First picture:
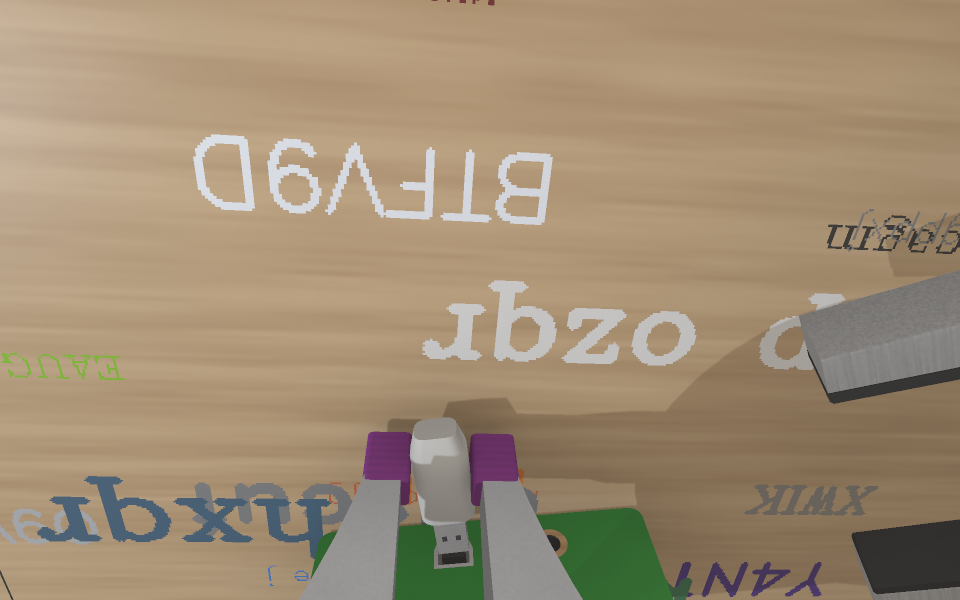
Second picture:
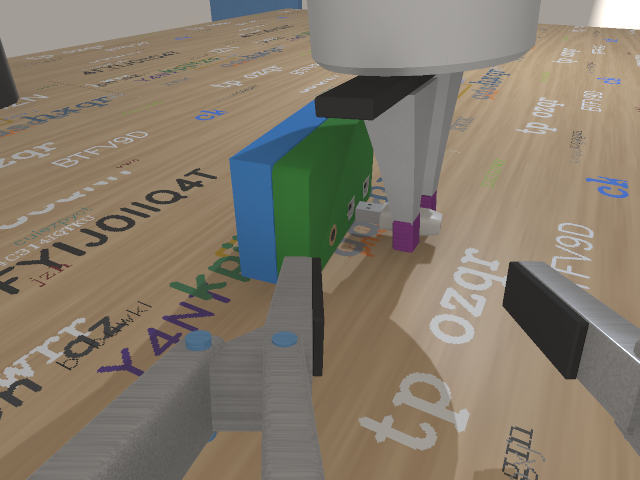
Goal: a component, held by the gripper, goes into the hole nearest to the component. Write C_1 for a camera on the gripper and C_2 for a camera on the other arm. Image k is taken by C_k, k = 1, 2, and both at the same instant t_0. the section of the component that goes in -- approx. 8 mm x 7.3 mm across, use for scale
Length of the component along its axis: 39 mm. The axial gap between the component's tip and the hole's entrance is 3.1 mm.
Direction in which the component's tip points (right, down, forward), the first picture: [0.09, 0.87, 0.48]
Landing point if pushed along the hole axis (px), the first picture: (454,549)

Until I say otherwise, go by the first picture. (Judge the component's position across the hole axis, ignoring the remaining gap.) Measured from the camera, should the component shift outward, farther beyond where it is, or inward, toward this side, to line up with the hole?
Inward
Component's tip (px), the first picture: (453,541)
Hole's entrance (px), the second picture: (351,208)

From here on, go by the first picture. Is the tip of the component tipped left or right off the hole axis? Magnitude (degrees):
Right, 2 deg

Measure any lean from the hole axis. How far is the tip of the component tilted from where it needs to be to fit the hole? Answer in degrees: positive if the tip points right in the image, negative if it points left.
+2°
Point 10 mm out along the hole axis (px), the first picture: (450,525)
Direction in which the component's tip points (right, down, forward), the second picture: [-0.95, -0.17, 0.27]
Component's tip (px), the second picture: (356,211)
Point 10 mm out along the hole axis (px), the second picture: (371,212)
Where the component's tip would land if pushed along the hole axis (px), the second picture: (350,210)
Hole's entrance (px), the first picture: (453,551)
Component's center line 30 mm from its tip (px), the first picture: (439,458)
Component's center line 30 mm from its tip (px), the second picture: (420,221)
